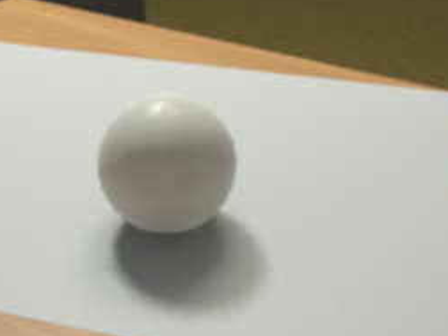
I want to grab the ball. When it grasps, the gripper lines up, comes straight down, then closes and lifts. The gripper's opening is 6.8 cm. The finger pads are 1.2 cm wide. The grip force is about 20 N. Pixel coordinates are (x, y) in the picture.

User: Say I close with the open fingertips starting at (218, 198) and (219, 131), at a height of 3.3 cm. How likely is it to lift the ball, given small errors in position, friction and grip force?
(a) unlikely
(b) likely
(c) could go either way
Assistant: c
